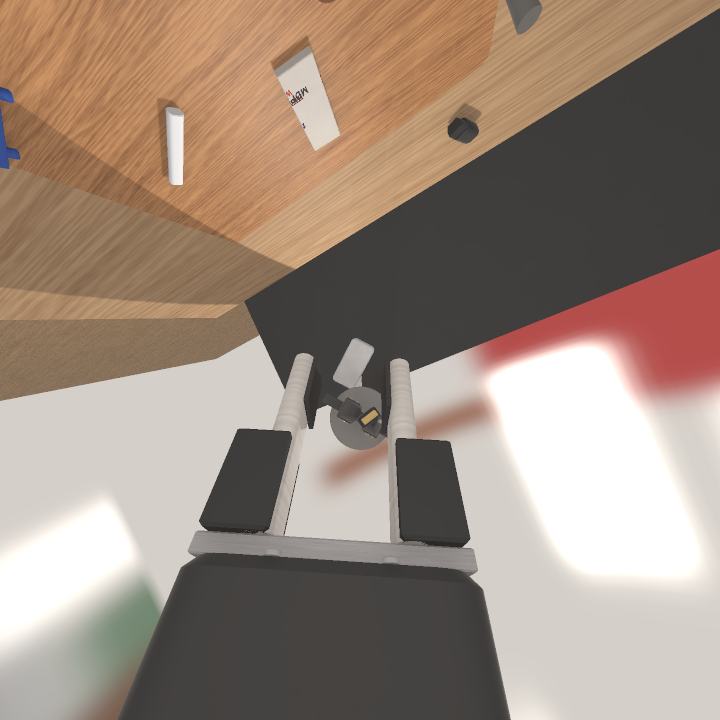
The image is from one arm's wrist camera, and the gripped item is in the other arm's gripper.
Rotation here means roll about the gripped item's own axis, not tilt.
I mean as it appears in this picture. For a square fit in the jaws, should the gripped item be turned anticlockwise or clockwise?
Anticlockwise

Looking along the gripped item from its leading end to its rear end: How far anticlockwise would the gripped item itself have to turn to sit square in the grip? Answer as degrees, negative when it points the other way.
25

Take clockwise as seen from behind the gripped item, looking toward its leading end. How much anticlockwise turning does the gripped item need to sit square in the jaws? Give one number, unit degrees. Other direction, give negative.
-25
